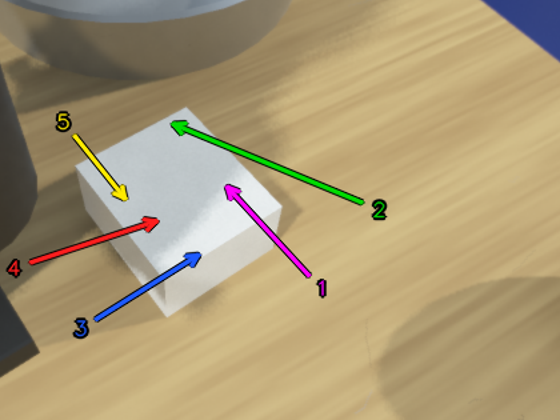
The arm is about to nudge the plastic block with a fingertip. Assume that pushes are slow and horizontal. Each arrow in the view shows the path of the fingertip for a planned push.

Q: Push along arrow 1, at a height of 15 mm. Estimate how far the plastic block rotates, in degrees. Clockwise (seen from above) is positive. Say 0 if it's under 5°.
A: -28
